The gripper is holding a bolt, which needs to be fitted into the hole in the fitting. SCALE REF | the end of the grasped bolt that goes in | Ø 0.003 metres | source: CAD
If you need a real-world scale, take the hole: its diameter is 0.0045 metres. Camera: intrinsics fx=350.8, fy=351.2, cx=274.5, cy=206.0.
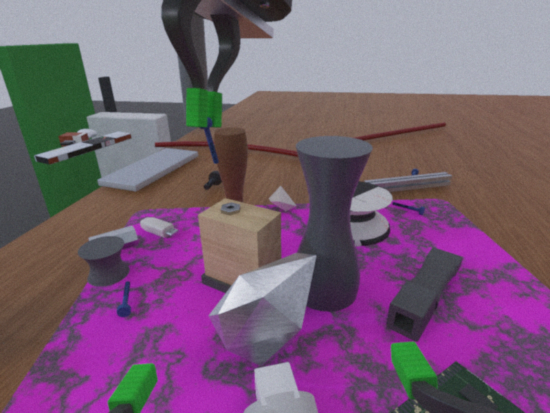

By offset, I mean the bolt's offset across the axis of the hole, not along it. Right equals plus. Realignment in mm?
5.8 mm
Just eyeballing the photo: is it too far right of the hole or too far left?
It's too far left.
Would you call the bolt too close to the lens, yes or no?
No
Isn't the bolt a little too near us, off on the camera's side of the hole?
No
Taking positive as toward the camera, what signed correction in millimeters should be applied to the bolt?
+9.0 mm
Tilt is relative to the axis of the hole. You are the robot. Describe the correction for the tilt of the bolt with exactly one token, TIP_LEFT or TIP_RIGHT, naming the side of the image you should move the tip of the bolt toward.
TIP_LEFT
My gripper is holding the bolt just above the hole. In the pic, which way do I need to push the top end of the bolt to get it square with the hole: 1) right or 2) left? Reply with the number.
1
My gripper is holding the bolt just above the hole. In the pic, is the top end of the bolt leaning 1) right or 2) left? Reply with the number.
2
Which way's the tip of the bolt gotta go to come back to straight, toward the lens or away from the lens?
Toward
